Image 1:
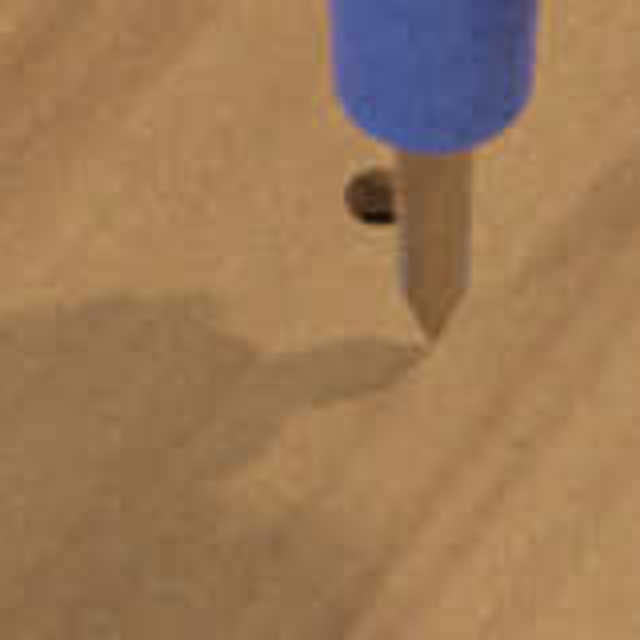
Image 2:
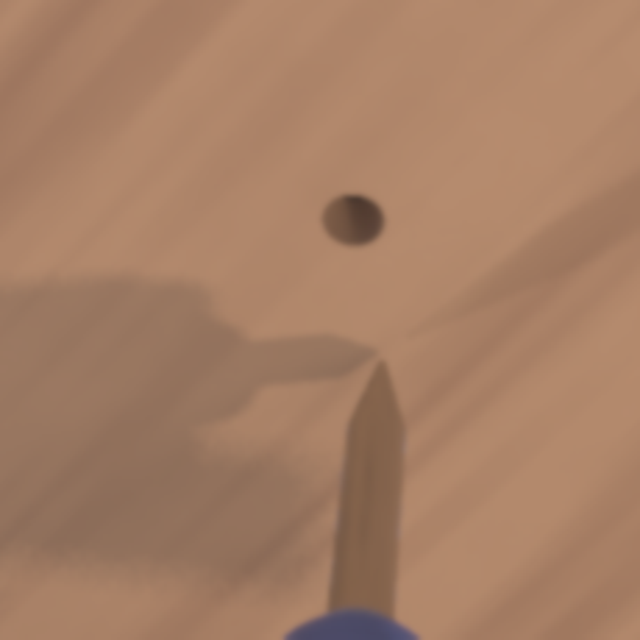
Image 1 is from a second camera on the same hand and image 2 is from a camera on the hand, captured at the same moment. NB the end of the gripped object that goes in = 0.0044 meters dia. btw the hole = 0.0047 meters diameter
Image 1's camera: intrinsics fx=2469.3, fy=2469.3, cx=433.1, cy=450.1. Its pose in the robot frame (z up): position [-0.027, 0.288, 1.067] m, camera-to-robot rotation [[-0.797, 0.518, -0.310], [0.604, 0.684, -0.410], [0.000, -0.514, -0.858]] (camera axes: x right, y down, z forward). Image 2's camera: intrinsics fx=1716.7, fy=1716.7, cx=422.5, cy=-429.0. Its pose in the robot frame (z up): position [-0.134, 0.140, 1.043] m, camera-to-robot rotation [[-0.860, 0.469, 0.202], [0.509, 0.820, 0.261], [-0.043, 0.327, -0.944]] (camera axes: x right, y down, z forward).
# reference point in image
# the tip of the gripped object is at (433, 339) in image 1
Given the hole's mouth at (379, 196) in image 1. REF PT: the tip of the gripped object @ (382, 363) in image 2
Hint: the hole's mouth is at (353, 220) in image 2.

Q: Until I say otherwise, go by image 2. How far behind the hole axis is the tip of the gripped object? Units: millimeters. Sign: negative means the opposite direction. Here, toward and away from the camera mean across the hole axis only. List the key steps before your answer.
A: Image 2: leading end at (382, 363), hole at (353, 220)
Image 1: leading end at (433, 339), hole at (379, 196)
Let g be the gap along the axis, d the offset away from image 2's camera, and s the offset to the right in image 2
s ≈ 3.2 mm
In image 2 it looks 9.7 mm out along the axis: 0.64 g + 0.76 d - 0.01 s = 9.7
In image 1 it looks -8.8 mm out along the axis: 0.6 g - 0.8 d - 0.01 s = -8.8
Solving: g = 1.2 mm, d = 11.8 mm
Final answer: +11.8
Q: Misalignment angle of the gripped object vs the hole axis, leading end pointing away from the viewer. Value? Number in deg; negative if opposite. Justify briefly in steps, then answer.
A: If it were straight, the gripped object would be seen about 44° from end-on
It's seen about 44° from end-on
Its rear end leans 44 - 44 = 0°
Final answer: 0
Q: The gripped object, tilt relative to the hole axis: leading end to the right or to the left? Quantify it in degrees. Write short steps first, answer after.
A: Leading end at (382, 363)
20 mm back along its center line: (361, 600)
If it were straight, that would be at (361, 600)
The difference has a component of 0.0 px to the right
At about 15.57 px/mm, that's 0.0 / 15.57 = 0.0 mm
Its rear end leans asin(0.0 / 20) = 0° that way
Final answer: 0°
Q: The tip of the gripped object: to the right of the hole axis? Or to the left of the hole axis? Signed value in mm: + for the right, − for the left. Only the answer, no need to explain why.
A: +3.2
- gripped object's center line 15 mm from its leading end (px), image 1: (433, 191)
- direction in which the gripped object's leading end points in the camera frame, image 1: [0.00, 0.51, 0.86]
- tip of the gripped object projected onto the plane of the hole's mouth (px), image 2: (383, 351)
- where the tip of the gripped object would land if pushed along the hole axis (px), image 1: (433, 349)
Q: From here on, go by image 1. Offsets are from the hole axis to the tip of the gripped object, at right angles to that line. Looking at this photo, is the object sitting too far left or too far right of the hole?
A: It's sitting too far right.
